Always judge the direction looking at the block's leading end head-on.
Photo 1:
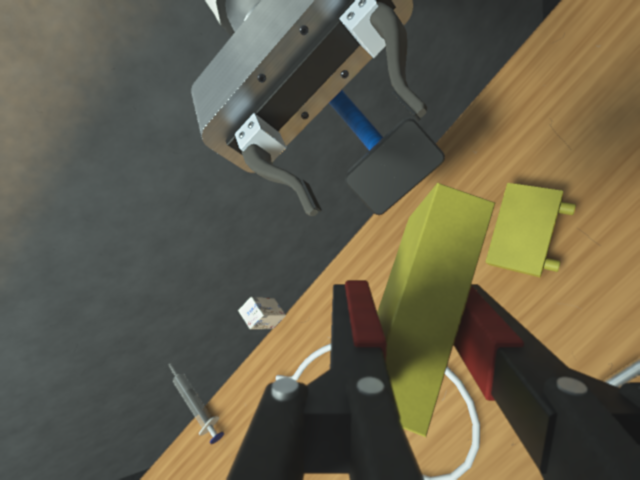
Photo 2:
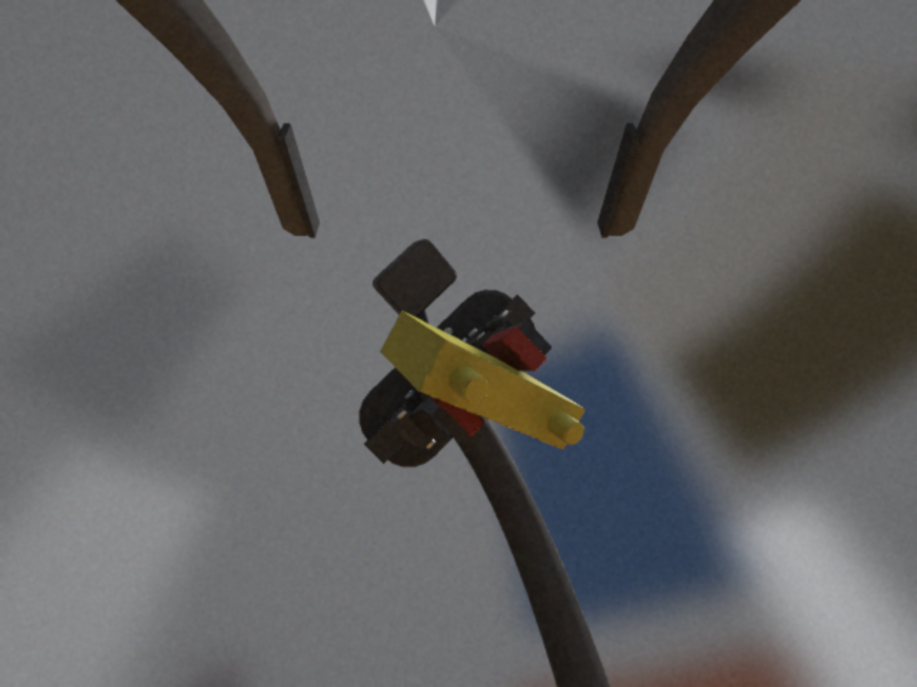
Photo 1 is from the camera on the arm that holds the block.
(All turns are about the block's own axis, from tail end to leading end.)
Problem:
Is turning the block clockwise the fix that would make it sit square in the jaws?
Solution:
yes

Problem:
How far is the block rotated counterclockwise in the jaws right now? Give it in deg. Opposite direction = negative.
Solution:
20
